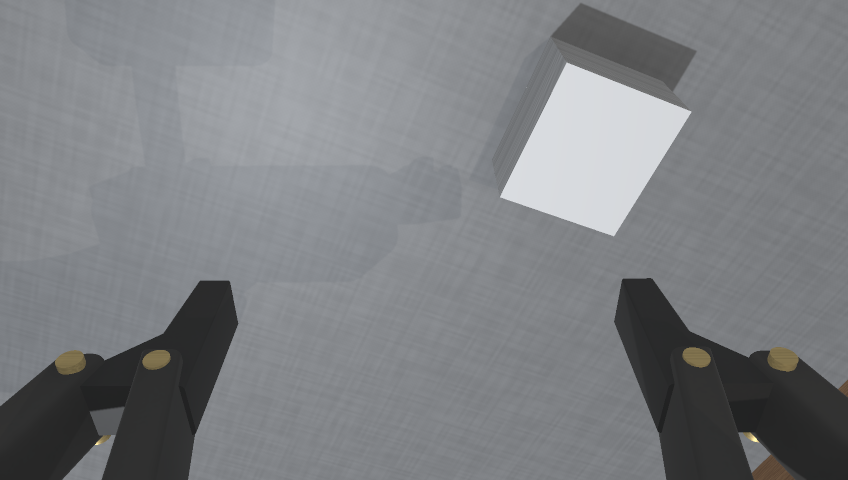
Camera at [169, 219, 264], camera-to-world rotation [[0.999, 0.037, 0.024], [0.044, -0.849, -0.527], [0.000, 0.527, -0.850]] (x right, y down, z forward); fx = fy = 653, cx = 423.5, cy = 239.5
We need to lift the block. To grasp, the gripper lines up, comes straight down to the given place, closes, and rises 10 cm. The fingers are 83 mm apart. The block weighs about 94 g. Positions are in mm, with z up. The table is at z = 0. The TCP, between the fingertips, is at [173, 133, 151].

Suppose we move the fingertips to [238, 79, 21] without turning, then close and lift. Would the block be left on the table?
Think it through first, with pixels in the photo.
Open fingertips: [473, 224] and [665, 223]
Their height above the table: 21 mm
Way in: clear.
The fingers overlap it by 15 mm from their tips.
They meet a corner or a slope.
That's too steep for friction to hold.
Answer: Yes

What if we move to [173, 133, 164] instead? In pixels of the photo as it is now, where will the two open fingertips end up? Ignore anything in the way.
[217, 343] and [634, 342]

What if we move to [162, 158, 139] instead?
[179, 172] and [571, 170]
